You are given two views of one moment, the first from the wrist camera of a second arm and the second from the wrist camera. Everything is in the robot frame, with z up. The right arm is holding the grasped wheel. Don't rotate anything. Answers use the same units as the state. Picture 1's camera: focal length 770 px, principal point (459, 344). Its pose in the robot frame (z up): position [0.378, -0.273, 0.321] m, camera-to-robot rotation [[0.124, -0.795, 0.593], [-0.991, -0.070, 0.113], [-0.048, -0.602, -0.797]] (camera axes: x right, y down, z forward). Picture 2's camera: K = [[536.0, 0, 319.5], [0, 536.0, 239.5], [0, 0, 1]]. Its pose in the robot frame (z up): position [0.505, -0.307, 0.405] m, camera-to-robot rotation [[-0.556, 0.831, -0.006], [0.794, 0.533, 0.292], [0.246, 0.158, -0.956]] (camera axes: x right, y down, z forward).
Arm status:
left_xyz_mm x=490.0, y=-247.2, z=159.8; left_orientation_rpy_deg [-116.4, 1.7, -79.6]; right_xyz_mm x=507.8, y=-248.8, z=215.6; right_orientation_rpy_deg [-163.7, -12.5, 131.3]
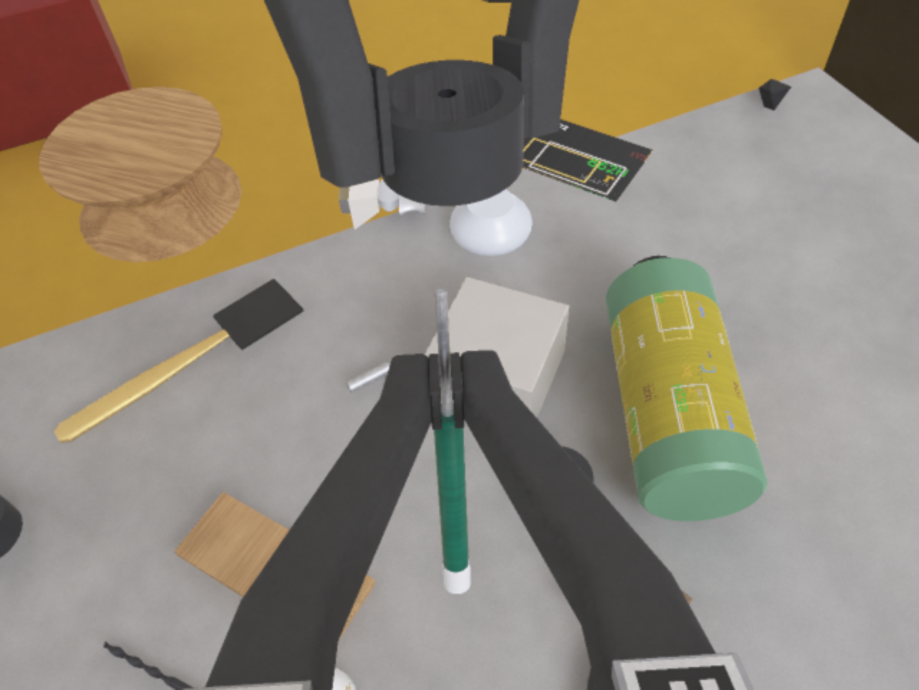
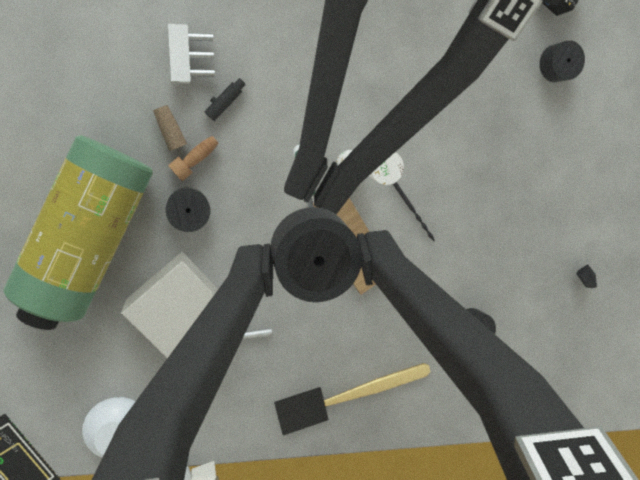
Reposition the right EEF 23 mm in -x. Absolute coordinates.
x=484.8, y=-248.8, z=215.6
